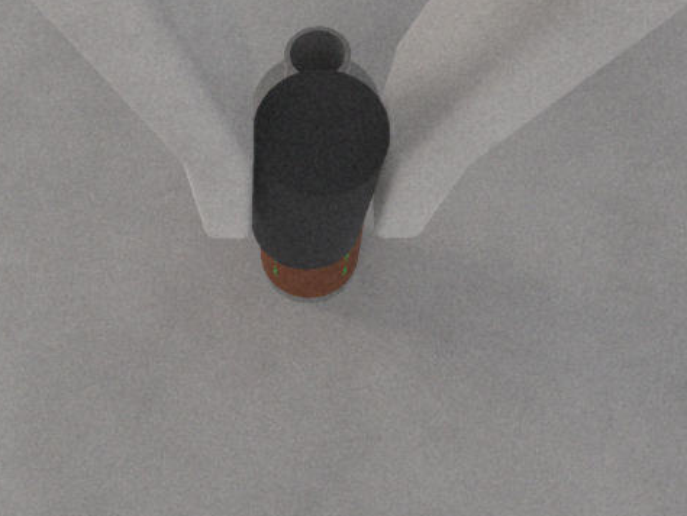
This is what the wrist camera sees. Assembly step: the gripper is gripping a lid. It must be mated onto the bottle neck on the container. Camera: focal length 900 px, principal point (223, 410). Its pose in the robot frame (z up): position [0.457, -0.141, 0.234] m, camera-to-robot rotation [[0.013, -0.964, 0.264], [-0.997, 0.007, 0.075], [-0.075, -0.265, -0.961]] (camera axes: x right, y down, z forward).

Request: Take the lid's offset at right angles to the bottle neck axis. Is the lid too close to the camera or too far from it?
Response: Too close

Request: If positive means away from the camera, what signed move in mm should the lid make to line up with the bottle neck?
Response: +38.1 mm

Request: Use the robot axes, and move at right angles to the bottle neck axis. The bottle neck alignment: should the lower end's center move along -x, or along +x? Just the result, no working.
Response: +x

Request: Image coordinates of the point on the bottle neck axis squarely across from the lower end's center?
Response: (318, 21)

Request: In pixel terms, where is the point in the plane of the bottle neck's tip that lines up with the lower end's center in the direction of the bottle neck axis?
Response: (305, 241)

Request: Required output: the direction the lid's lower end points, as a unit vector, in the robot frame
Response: [0.08, 0.05, -1.00]

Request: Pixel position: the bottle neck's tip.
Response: (317, 53)

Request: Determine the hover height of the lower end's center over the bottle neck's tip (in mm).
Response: 8.9

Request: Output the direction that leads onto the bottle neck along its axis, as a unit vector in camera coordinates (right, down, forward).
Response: [0.07, 0.26, 0.96]

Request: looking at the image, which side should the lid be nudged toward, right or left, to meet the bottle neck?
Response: right

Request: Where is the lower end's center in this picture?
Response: (306, 217)

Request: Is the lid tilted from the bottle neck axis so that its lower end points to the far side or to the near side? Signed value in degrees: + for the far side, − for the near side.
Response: 5

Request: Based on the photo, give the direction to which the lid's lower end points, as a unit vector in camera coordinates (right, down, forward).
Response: [0.02, 0.18, 0.98]

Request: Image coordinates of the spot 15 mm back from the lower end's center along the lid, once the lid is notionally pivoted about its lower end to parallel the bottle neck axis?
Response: (307, 170)
